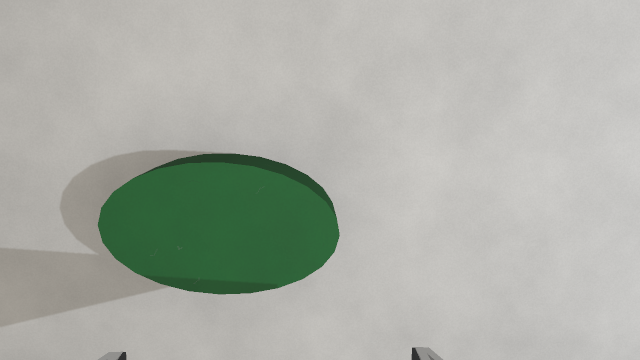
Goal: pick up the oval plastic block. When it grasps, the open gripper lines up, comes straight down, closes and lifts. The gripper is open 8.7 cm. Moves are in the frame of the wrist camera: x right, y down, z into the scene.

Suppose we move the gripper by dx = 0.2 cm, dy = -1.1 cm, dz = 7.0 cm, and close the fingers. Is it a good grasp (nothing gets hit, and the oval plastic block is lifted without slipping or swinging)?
No.

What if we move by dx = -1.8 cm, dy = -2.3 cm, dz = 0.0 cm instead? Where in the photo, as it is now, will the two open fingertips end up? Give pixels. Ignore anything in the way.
(68, 281) and (354, 279)

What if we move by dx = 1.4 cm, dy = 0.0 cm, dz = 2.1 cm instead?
(193, 333) and (437, 330)

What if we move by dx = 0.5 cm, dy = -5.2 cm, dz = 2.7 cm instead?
(173, 186) and (409, 186)

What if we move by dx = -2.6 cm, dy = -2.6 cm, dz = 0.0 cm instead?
(41, 273) and (328, 270)
